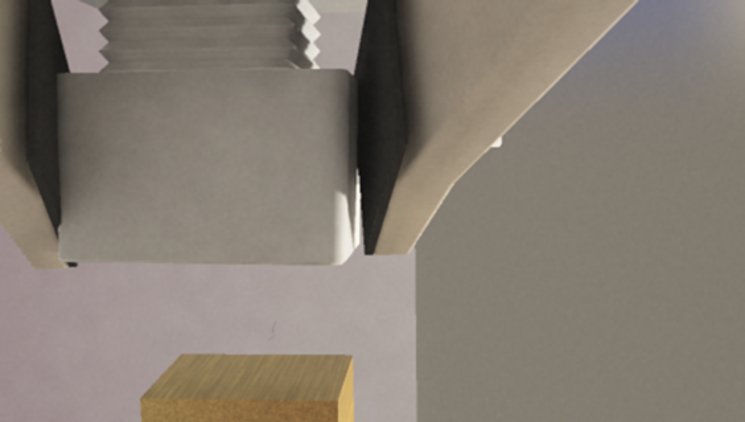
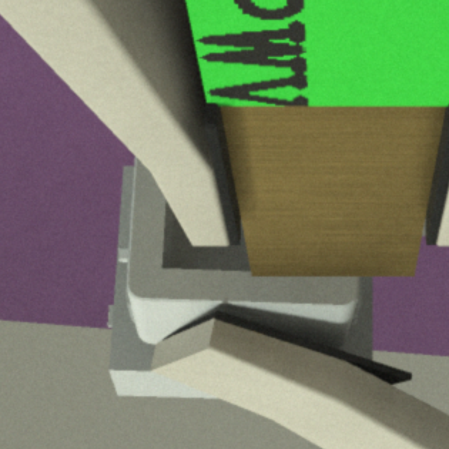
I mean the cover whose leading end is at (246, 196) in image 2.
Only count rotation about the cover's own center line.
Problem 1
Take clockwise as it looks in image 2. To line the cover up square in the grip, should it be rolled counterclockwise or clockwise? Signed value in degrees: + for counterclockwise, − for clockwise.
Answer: -10
